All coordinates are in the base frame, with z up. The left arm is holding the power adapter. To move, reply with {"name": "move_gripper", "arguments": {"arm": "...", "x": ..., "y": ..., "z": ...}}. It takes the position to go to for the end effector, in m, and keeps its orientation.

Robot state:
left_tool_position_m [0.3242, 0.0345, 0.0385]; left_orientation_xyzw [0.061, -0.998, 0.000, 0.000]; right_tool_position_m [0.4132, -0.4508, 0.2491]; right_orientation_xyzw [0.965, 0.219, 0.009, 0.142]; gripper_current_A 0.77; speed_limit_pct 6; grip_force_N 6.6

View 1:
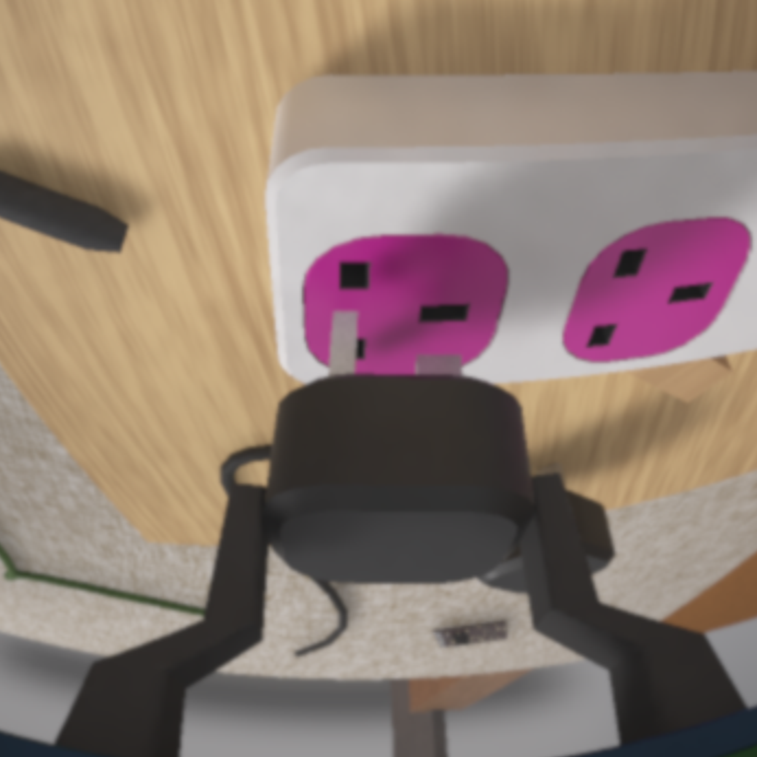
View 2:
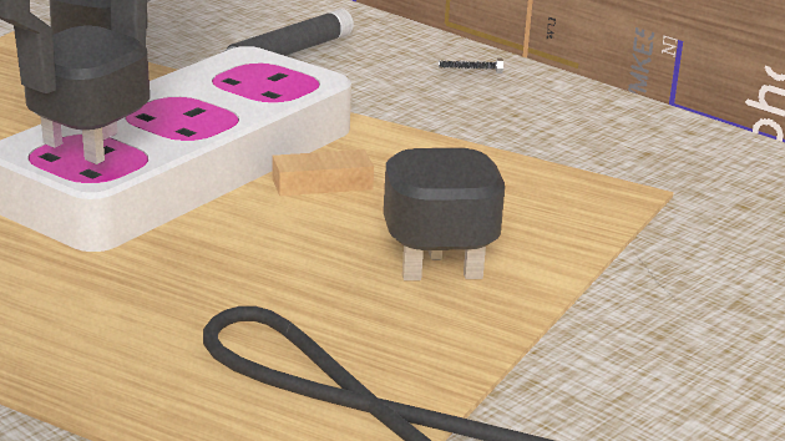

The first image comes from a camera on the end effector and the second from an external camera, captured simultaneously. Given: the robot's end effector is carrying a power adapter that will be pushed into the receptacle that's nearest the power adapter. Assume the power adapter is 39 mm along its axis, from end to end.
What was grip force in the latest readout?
6.6 N

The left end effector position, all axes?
[0.3242, 0.0345, 0.0385]

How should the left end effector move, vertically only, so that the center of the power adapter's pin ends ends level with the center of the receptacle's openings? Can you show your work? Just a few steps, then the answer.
Now at [0.3242, 0.0345, 0.0385]
Move by [0.0000, 0.0000, -0.0074]
x: 0.3242 + 0.0000 = 0.3242
y: 0.0345 + 0.0000 = 0.0345
z: 0.0385 - 0.0074 = 0.0311
=> {"name": "move_gripper", "arguments": {"arm": "left", "x": 0.3242, "y": 0.0345, "z": 0.0311}}
